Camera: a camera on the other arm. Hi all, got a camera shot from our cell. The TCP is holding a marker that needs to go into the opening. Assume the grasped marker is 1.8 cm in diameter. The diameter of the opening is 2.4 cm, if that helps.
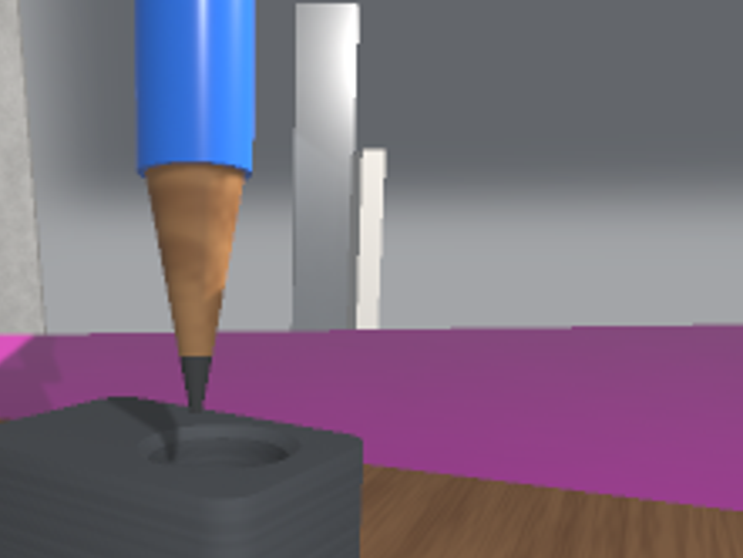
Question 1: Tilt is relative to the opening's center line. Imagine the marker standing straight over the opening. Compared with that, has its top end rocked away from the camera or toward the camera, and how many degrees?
Away from the camera, 9 degrees.

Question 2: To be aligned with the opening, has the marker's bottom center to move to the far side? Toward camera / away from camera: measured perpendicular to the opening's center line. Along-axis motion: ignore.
yes
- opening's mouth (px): (218, 445)
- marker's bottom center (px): (196, 413)
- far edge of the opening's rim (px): (217, 427)
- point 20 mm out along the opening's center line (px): (216, 327)
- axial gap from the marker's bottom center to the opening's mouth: 7 mm
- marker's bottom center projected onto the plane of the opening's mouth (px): (197, 455)
